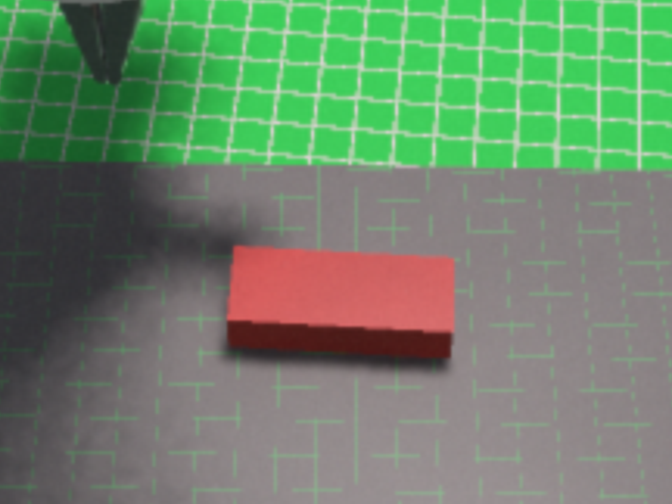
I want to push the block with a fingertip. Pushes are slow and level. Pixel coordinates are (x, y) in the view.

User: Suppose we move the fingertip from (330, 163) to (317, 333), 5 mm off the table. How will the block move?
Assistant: It slides, and turns counterclockwise by about 25° (seen from above).
